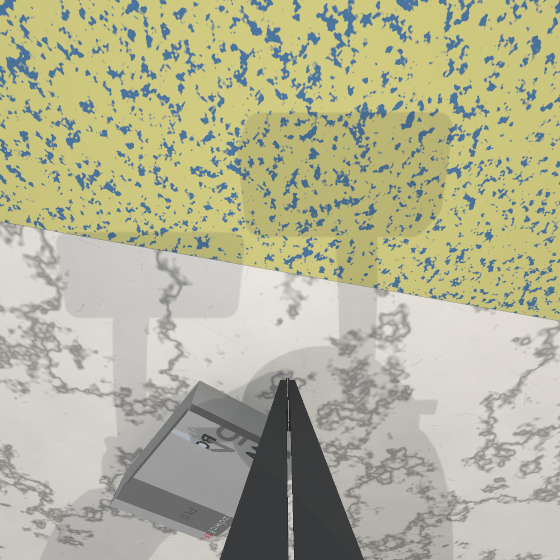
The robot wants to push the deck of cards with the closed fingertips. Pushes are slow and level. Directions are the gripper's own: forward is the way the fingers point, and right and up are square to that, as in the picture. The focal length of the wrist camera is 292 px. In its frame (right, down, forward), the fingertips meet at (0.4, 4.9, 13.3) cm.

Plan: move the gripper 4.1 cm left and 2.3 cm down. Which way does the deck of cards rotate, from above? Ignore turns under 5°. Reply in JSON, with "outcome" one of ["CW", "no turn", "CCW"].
{"outcome": "CCW"}
